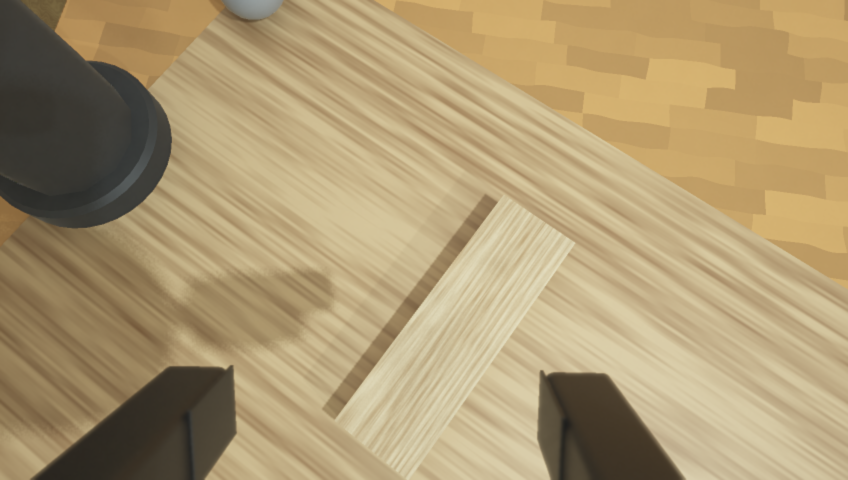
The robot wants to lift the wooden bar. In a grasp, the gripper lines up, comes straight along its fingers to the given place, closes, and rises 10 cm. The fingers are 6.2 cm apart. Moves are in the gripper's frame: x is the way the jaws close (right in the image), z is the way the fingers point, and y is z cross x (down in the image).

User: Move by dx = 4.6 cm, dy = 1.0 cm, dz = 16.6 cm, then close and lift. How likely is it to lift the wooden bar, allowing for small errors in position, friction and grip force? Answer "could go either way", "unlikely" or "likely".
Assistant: unlikely

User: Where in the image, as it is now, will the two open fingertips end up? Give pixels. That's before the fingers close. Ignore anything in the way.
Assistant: (447, 273) and (574, 275)

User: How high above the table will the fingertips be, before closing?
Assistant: 1.1 cm
